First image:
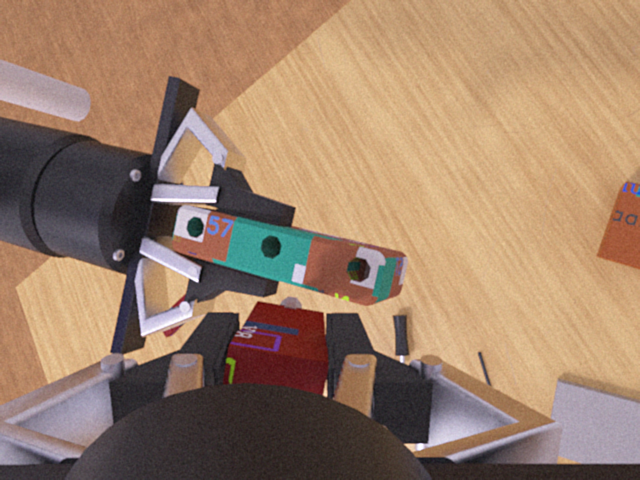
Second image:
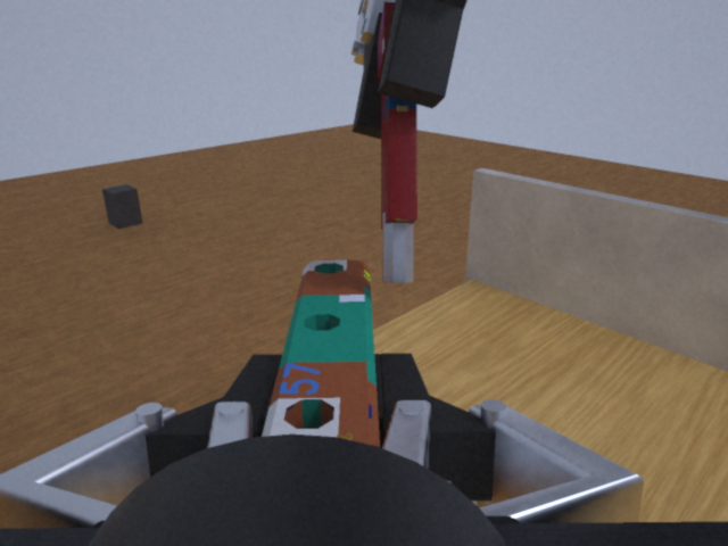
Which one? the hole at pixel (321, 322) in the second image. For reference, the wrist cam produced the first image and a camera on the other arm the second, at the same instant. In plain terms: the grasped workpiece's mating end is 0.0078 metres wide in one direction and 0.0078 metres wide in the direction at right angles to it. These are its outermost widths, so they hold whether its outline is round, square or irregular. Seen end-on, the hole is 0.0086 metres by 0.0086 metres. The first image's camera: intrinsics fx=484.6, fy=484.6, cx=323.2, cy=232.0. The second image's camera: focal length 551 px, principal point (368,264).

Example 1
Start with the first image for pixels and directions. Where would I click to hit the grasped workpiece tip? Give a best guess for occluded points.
(291,307)
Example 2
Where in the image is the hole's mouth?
(271,246)
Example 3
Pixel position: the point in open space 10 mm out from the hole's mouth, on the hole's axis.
(258,246)
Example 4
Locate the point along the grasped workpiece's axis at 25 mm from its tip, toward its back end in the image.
(287,324)
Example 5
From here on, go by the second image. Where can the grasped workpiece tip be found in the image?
(397,282)
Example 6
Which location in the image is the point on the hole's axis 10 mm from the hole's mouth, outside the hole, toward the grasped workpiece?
(320,283)
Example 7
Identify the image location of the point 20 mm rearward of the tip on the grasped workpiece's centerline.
(397,207)
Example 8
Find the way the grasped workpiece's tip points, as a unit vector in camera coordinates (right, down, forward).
[0.00, 1.00, -0.05]
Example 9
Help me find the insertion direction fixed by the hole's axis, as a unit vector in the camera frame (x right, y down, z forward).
[0.01, 0.94, 0.35]
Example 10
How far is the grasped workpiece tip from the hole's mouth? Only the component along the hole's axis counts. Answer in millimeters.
3.6 mm
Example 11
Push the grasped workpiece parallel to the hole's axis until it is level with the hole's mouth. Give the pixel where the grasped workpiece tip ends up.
(397,295)
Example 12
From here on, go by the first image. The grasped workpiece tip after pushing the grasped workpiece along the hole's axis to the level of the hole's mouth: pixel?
(295,306)
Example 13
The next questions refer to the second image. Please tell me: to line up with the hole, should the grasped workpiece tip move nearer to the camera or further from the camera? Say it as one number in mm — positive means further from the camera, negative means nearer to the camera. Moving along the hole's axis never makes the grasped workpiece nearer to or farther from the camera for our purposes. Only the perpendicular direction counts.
-15.2
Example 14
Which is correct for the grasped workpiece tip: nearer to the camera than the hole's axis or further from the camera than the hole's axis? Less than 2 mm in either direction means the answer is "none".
further
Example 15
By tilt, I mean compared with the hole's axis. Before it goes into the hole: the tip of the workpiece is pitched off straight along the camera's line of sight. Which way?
Toward the lens
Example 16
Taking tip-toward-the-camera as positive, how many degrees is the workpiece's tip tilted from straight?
23.6 degrees
